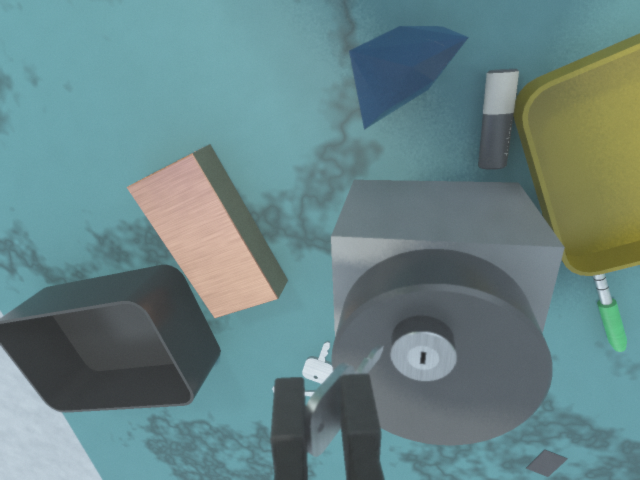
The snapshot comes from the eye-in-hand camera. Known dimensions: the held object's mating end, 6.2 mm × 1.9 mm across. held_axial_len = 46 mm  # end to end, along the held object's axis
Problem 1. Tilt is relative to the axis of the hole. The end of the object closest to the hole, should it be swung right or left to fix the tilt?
It should be swung left.
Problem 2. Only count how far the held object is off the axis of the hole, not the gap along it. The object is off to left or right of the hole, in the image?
Left
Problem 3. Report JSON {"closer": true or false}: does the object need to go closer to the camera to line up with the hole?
{"closer": false}
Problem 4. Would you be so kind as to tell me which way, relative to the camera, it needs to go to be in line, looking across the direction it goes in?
Away from the camera
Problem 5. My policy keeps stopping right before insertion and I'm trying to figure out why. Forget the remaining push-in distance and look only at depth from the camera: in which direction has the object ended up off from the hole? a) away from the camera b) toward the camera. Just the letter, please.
b
